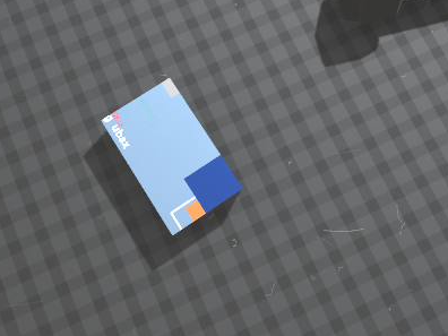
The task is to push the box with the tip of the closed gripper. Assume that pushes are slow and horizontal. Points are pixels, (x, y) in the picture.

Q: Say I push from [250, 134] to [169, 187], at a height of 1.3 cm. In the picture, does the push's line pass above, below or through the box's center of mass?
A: Below it

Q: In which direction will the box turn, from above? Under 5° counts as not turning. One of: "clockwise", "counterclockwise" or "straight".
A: clockwise
